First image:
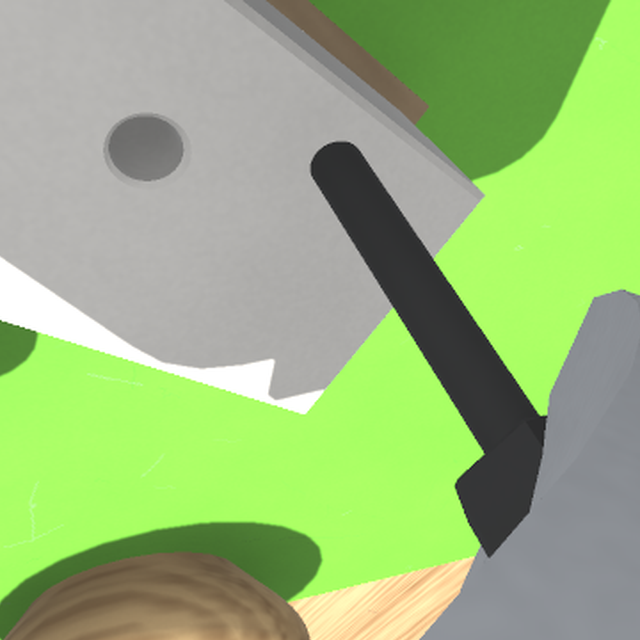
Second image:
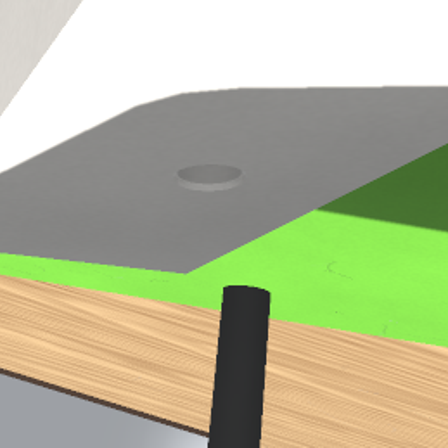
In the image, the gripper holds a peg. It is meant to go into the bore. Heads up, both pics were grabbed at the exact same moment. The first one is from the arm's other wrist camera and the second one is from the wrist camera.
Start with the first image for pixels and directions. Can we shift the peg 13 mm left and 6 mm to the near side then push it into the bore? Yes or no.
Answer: No. Swing the peg's rear end 5° right and 6° to the near side, pivoting on its tip. Then make that move, and slide it straight in.
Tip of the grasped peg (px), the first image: [336, 164]
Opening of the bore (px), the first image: [148, 152]
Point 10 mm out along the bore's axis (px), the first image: [186, 211]
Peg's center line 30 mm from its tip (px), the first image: [494, 407]
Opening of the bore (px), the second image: [209, 178]
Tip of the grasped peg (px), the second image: [247, 291]
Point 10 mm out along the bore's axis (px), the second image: [212, 287]
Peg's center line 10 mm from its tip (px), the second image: [238, 396]
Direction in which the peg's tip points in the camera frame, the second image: [0.12, -0.86, 0.50]
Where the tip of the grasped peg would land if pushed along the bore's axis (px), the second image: [243, 221]
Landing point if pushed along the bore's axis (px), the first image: [304, 127]
